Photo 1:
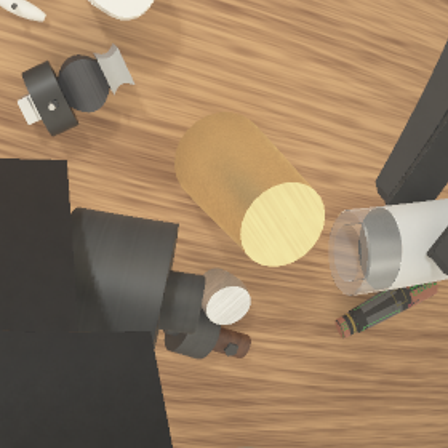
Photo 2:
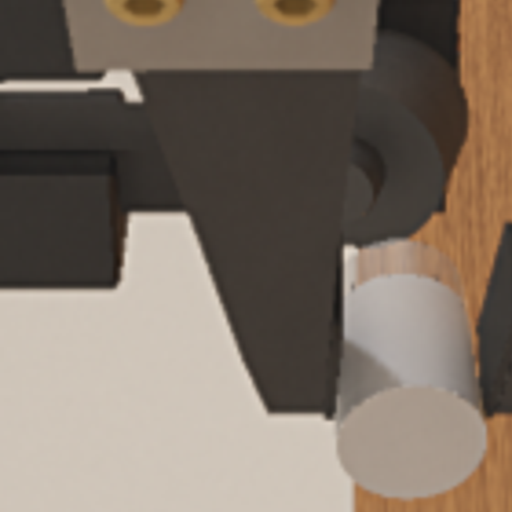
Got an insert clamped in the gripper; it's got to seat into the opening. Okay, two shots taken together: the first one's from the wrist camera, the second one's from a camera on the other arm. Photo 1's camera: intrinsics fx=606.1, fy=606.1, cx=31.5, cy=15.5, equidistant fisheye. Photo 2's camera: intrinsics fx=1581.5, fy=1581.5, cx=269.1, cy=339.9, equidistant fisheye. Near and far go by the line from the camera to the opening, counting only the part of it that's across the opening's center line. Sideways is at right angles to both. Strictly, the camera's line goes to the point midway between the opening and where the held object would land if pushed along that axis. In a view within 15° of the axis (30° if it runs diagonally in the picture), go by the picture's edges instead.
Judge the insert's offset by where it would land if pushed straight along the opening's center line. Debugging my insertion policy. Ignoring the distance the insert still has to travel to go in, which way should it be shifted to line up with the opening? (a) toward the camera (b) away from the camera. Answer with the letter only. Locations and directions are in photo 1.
b
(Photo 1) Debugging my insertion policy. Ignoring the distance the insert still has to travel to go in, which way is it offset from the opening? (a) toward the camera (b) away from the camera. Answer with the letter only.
a
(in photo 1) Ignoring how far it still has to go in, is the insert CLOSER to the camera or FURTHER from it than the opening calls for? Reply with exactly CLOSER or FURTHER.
CLOSER
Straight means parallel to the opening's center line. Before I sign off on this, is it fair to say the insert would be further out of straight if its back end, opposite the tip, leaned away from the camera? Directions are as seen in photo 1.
Yes
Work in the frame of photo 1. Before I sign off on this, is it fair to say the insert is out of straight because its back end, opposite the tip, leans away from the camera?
Yes
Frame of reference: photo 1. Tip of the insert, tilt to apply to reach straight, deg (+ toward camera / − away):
-14°
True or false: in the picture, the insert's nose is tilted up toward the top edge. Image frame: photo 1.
False
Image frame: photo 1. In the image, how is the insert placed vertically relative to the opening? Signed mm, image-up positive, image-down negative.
-7.3 mm
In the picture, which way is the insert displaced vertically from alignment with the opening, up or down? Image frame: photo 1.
Down
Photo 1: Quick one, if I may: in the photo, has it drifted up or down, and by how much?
Down, 7.3 mm
